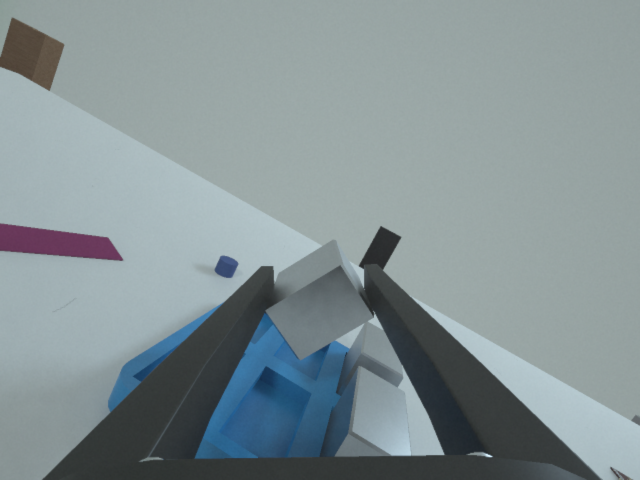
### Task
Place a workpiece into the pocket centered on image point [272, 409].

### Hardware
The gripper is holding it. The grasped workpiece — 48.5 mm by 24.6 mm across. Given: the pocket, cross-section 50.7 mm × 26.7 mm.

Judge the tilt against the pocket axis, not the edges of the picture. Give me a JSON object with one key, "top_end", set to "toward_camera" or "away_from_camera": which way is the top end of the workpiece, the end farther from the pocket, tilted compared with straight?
{"top_end": "away_from_camera"}
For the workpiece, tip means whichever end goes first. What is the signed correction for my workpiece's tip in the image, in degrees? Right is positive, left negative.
30°
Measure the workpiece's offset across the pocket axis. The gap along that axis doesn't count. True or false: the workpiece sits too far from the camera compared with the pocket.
True
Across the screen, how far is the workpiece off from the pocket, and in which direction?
15.0 mm to the left
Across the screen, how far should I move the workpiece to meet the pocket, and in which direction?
15.0 mm to the right
